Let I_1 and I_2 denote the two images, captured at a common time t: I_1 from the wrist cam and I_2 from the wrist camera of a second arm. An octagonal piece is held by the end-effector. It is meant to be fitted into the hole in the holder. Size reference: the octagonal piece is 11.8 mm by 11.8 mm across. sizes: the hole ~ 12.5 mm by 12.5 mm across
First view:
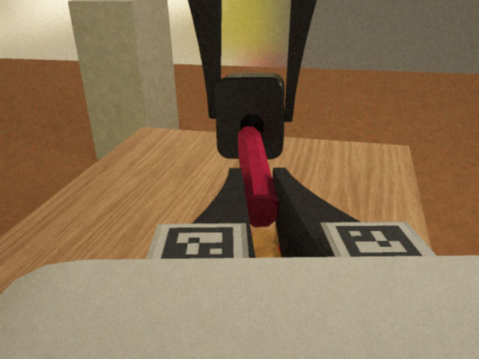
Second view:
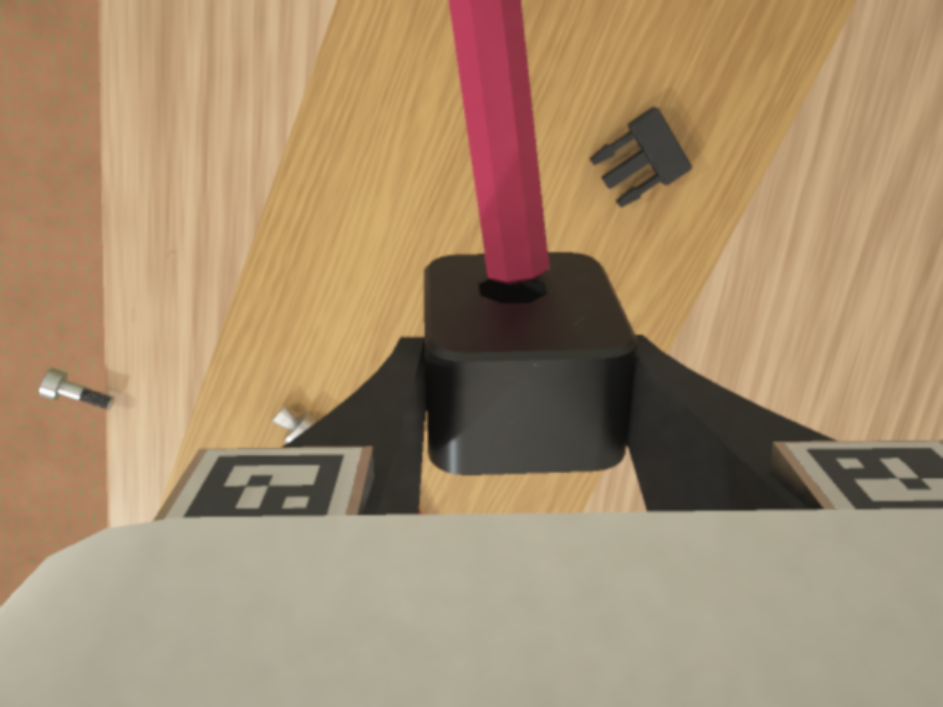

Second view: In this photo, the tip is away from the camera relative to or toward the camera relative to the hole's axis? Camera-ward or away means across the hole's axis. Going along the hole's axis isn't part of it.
away
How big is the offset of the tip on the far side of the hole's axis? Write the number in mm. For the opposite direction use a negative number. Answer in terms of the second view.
6
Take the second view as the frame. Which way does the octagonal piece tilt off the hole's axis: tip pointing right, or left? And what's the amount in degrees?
8° right
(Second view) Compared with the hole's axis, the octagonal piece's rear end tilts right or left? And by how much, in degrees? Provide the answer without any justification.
8° left
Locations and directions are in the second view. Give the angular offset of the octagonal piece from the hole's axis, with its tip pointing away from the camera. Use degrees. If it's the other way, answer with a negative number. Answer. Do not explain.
-1
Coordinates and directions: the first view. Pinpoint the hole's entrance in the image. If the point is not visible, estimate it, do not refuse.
[251, 126]
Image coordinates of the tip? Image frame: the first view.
[248, 137]
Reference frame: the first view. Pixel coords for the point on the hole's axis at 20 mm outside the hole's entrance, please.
[248, 134]
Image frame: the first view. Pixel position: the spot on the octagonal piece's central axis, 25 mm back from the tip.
[251, 150]
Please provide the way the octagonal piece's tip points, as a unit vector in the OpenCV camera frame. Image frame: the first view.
[-0.02, -0.35, 0.94]
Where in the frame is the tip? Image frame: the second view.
[518, 271]
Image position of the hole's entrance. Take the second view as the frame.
[512, 288]
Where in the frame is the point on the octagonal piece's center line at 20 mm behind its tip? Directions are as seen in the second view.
[505, 170]
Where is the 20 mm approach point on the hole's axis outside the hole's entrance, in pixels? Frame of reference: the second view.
[515, 185]
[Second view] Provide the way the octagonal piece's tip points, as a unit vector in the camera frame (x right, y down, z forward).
[0.14, 0.88, 0.46]
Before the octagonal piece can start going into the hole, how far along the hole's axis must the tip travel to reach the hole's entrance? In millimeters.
1 mm
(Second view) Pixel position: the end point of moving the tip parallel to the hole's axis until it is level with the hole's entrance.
[518, 275]
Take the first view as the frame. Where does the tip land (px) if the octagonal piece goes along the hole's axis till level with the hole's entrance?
[249, 136]
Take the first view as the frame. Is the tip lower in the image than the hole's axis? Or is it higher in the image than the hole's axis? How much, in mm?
6 mm lower
